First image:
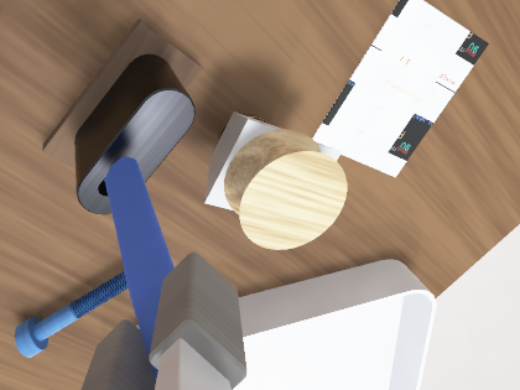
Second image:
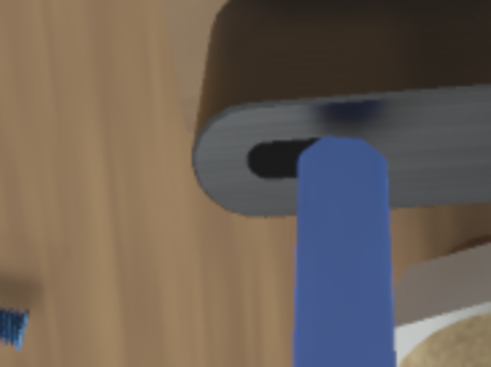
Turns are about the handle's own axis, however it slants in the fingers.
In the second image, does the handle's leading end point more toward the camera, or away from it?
Away

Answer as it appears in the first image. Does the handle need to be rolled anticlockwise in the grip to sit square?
Yes

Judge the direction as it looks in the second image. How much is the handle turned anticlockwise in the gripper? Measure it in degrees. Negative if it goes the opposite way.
-6
